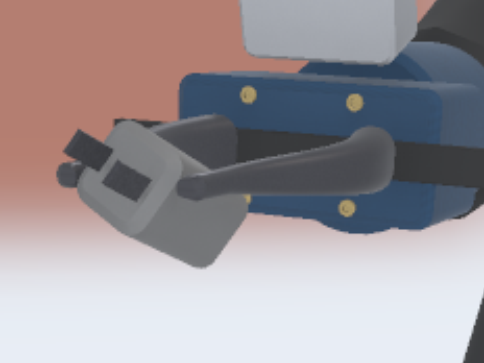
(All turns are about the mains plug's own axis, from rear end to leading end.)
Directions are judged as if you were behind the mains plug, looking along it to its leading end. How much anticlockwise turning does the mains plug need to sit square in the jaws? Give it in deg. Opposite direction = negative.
-28

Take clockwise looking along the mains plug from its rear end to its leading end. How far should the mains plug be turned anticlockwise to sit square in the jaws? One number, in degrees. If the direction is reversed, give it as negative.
-28

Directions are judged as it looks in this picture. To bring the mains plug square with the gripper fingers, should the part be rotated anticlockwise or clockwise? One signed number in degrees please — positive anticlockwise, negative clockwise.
28
